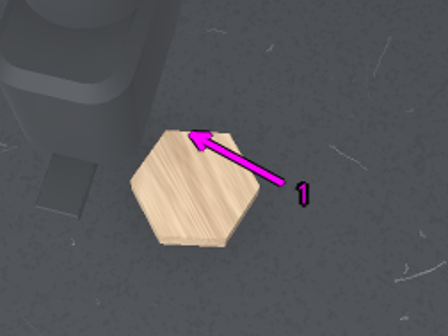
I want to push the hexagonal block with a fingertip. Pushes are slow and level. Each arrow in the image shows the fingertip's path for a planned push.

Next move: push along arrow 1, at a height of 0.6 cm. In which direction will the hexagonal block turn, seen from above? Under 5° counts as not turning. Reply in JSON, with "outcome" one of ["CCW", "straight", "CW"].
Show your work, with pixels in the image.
The push goes from [281, 182] to [192, 134].
In the image, it goes mostly left.
The center of mass is at [194, 188].
The push's line passes above the center of mass.
Pushing left, above the center of mass, turns it counterclockwise.
Answer: {"outcome": "CCW"}
